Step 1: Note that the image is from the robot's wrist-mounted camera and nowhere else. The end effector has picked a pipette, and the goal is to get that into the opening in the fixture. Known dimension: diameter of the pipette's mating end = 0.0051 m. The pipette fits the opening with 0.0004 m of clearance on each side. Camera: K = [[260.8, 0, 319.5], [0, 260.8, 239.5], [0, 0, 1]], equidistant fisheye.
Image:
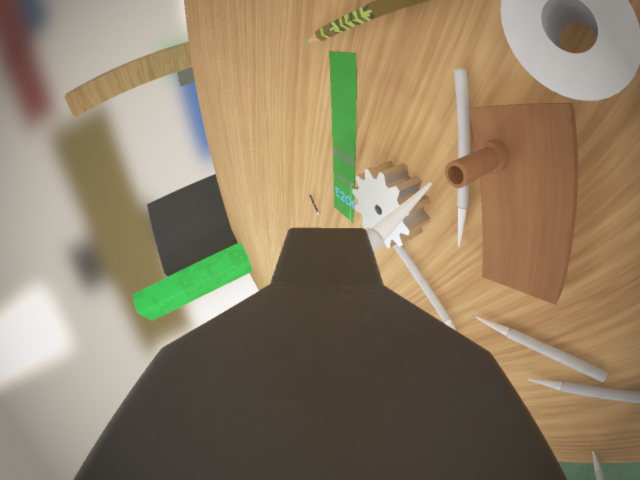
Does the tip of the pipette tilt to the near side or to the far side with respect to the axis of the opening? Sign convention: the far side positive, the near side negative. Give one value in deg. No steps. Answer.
-10
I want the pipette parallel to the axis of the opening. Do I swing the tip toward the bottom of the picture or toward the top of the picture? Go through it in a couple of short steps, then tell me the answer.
Tip at (430, 183)
20 mm back along its center line: (387, 225)
If it were straight, that would be at (383, 206)
The difference has a component of 19.2 px toward the bottom of the picture
At about 3.79 px/mm, that's 19.2 / 3.79 = 5.1 mm
Its tail end leans asin(5.1 / 20) = 15° that way, so its tip points toward the top of the picture
So: down
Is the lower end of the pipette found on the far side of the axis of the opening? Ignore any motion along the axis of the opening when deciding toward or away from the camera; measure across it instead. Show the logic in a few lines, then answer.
Tip at (430, 183), opening at (455, 175)
Gap along the axis ≈ 6.4 mm
Pushed straight in, it lands at (442, 177)
Its miss has a component of 13.0 px to the far side
Scale that way ≈ 2.43 px/mm
Offset = 13.0 / 2.43 = 5.3 mm
So: yes
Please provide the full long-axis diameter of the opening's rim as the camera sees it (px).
20 px
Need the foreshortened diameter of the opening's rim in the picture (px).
15 px
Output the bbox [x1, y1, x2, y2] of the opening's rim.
[447, 165, 463, 184]
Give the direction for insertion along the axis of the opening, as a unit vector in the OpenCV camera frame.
[0.84, -0.41, 0.35]
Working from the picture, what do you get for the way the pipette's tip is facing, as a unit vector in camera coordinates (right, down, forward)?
[0.74, -0.65, 0.17]
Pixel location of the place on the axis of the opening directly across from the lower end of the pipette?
(444, 180)
